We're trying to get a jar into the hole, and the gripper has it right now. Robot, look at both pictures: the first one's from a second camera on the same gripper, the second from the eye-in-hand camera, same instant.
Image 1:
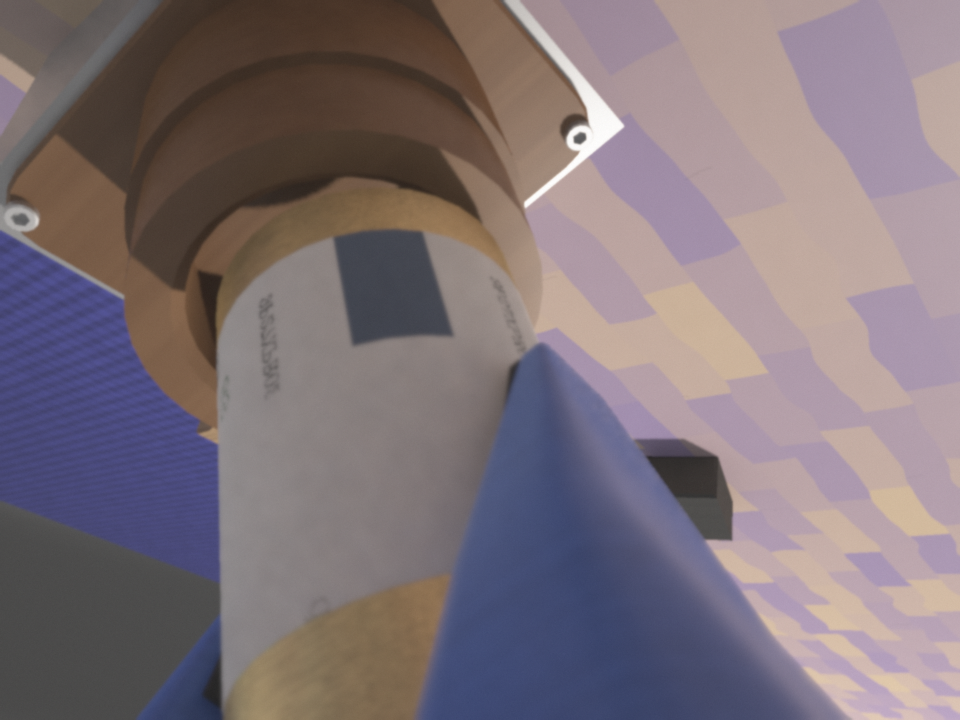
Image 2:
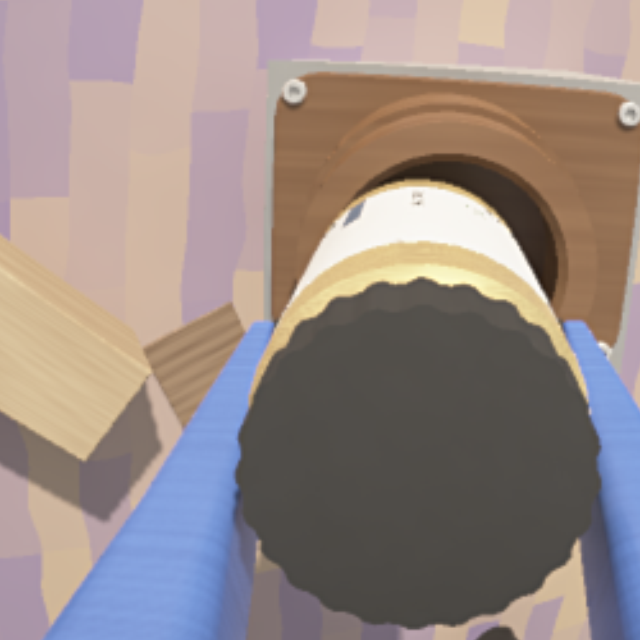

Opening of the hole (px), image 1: (344, 316)
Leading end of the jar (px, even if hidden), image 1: (367, 303)
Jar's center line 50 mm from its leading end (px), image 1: (424, 582)
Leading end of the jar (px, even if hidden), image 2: (418, 283)
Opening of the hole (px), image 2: (447, 274)
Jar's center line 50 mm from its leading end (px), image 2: (418, 363)
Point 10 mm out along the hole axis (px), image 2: (449, 288)
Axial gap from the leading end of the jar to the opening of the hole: 3.6 mm
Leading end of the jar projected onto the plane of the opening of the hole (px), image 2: (418, 278)
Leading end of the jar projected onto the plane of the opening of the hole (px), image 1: (365, 289)
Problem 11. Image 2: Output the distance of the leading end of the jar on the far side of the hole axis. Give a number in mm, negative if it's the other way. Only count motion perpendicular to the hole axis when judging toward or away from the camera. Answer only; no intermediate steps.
0.6
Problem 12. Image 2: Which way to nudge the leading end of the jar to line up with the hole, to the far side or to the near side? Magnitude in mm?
Near side, 0.6 mm
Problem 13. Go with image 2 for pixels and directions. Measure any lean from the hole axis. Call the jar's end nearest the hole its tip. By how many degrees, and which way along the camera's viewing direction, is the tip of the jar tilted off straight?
3° away from the camera
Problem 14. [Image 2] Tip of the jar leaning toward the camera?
No
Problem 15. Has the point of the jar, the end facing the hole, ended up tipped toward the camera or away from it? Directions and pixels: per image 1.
Toward the camera
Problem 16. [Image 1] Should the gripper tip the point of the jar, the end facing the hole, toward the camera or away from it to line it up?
Away from it
